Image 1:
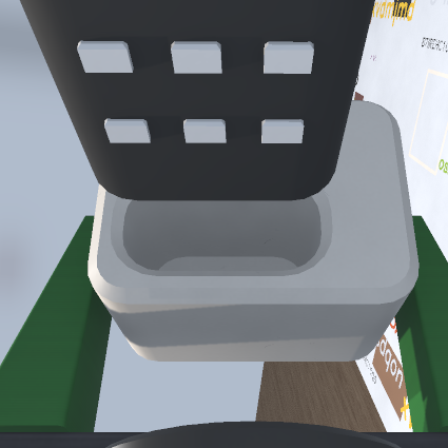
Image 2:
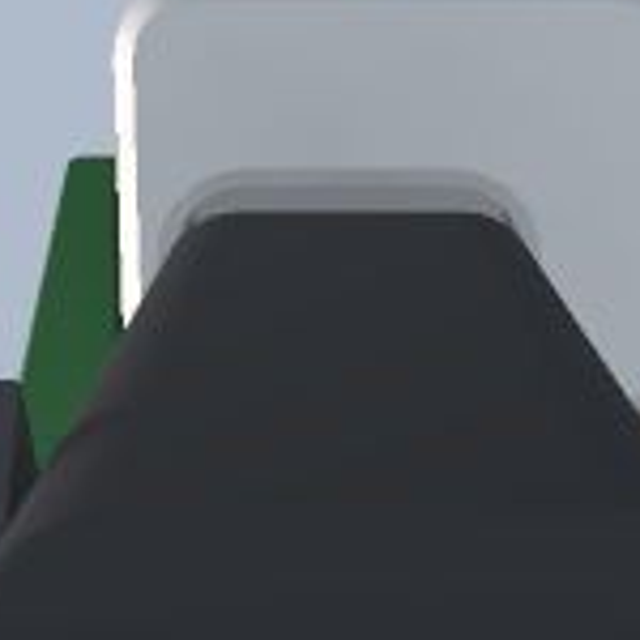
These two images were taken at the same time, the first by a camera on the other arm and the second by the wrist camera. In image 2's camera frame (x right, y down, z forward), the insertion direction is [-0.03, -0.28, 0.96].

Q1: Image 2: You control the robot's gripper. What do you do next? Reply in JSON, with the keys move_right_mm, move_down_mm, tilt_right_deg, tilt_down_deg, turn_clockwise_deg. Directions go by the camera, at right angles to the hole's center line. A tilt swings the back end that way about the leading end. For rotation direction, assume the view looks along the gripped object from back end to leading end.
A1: {"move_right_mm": 0.0, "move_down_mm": 0.0, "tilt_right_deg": 0, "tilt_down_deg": 0, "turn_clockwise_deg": 0}
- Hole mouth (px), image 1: (221, 220)
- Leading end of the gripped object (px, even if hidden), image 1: (215, 150)
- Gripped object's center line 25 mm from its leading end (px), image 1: (203, 21)
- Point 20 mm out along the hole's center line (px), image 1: (215, 158)
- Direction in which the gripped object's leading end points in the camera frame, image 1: [-0.01, 0.44, 0.90]
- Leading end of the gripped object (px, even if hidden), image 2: (350, 306)
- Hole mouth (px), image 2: (349, 277)
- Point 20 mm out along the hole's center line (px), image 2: (349, 303)
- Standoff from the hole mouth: 22.2 mm
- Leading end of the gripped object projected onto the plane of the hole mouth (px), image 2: (350, 278)
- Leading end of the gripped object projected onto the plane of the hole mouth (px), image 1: (222, 220)
